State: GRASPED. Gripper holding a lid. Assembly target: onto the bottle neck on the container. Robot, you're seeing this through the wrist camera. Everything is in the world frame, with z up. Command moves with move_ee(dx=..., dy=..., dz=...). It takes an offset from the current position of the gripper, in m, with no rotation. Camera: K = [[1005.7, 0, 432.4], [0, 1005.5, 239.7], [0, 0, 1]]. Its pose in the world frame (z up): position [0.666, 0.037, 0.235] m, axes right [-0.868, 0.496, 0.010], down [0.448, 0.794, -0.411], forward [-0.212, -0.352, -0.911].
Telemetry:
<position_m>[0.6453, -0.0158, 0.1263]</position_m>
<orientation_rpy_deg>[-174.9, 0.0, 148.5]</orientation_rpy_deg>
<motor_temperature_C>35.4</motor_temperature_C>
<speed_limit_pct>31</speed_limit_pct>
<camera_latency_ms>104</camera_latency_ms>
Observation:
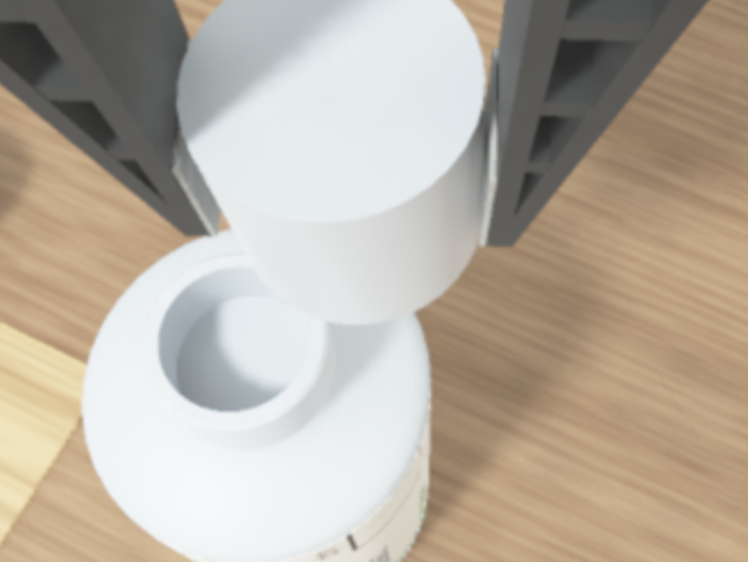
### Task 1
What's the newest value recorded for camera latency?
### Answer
104 ms
